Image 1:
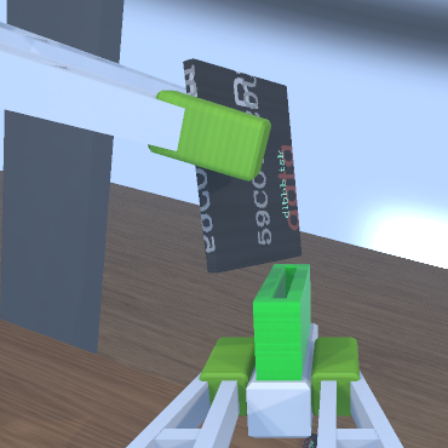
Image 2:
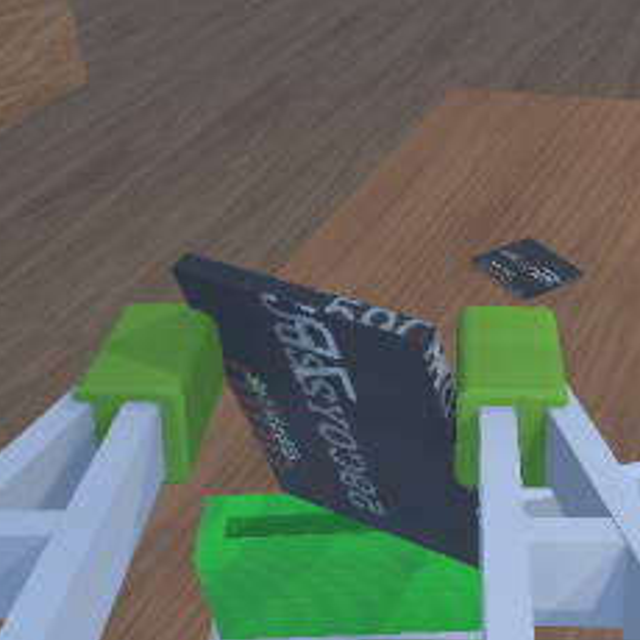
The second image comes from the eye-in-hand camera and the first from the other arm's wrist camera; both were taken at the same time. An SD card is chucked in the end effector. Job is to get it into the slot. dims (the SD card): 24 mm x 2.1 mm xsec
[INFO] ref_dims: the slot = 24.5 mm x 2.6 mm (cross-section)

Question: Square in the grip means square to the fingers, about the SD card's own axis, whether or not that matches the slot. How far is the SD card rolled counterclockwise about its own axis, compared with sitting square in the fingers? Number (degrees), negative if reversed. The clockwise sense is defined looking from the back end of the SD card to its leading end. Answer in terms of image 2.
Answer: -28
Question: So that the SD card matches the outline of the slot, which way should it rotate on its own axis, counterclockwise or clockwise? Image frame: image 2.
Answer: counterclockwise
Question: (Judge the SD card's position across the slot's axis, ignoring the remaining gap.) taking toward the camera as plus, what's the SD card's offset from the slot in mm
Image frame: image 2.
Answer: +5.0 mm
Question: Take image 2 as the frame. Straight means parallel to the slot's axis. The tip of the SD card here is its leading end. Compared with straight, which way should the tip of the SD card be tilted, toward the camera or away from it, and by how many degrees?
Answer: Toward the camera, 3°
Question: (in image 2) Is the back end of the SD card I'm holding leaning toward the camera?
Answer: Yes.
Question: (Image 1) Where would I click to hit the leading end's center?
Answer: (259, 263)
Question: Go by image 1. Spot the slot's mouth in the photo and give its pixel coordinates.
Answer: (285, 280)
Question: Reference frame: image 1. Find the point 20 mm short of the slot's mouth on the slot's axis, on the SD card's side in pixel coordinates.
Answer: (282, 171)
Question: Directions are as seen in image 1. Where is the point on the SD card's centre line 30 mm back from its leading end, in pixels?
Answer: (241, 86)
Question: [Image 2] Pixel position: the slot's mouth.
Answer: (346, 520)
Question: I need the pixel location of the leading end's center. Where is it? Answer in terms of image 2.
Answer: (390, 524)
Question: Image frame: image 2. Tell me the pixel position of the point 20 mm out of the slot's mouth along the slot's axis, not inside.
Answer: (315, 378)
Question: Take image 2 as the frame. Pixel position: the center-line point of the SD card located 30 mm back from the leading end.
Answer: (302, 310)
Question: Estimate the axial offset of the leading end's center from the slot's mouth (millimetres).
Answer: 4.2 mm
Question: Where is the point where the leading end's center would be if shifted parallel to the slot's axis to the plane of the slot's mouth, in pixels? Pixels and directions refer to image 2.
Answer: (395, 551)
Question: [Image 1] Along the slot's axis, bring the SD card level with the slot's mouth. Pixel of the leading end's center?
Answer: (260, 286)
